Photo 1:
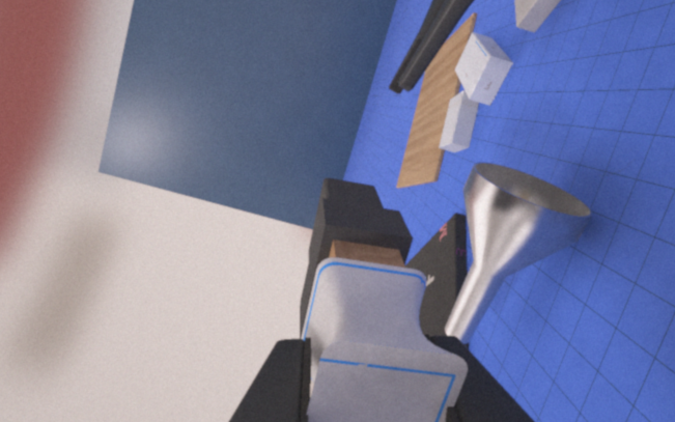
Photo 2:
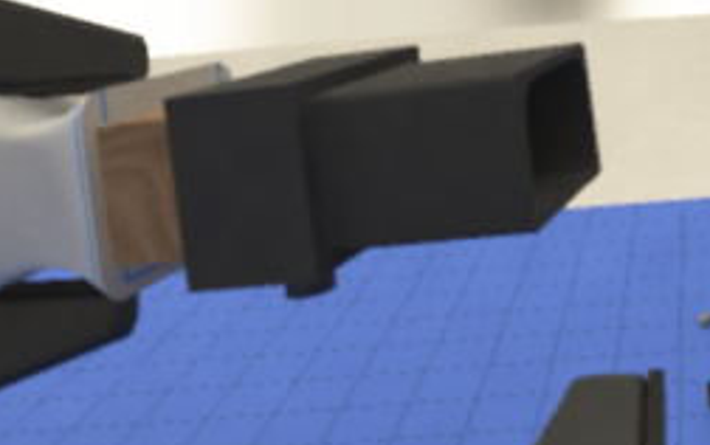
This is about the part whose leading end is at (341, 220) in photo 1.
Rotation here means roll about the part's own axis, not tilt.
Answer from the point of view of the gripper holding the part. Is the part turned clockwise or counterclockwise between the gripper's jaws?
clockwise
